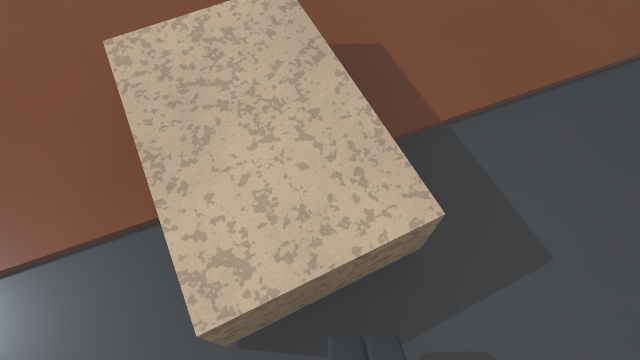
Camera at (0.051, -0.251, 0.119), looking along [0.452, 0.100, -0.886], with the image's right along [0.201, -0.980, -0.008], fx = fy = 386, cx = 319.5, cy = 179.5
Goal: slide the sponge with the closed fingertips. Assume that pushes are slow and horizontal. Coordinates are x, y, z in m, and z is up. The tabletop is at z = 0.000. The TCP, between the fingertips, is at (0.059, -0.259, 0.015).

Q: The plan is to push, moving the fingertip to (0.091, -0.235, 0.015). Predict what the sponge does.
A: It slides along with almost no turn.
